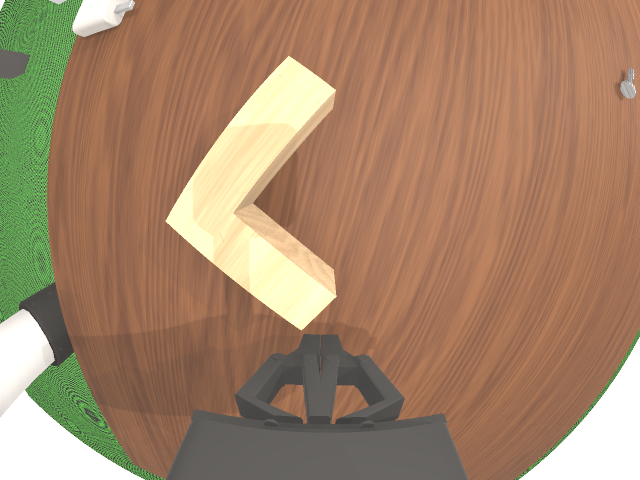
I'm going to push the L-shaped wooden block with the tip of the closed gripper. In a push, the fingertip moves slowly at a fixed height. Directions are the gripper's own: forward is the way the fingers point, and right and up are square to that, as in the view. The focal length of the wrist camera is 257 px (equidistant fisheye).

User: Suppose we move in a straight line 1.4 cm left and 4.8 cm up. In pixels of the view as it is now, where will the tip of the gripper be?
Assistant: [293, 264]

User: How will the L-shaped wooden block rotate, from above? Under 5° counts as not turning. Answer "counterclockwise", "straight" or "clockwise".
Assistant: straight
